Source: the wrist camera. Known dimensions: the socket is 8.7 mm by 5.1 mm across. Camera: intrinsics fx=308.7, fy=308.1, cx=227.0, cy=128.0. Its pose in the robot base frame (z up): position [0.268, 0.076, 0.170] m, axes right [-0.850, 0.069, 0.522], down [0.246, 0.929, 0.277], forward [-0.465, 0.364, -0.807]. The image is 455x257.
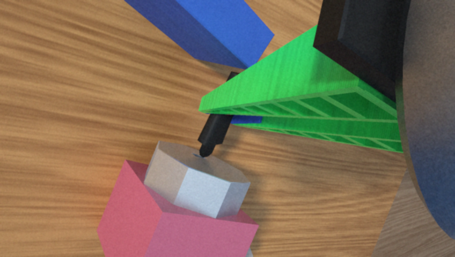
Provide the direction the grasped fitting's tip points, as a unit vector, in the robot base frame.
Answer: [0.42, 0.89, -0.20]
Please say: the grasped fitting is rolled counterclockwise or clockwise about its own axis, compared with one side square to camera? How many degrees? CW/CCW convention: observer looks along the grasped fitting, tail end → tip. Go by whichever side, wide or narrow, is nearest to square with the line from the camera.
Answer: Hard to tell from this view: somewhere between 58 deg clockwise and 23 deg clockwise. A closer look or another angle would help.
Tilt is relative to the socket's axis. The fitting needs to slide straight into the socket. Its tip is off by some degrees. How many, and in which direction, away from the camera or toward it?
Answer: 13 degrees, away from the camera.
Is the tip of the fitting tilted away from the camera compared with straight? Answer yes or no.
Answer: yes
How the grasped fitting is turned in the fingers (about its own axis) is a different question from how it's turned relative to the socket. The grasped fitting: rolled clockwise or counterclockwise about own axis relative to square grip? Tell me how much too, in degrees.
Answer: Can't tell exactly from this view: probably between 13 deg counterclockwise and 48 deg counterclockwise. I'd look again from closer, or from another side.
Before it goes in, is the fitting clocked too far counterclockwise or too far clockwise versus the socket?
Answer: counterclockwise
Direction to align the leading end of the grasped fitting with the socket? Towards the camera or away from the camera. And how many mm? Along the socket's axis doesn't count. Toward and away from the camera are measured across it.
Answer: Unclear from this view: somewhere between 12.0 mm towards and 2.0 mm away. A closer look or another angle would help.
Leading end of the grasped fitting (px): (203, 155)
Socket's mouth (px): (200, 156)
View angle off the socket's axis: 80 deg
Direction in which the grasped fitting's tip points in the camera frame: [-0.40, 0.87, 0.29]
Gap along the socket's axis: 1.1 mm
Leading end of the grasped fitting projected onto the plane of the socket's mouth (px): (203, 157)
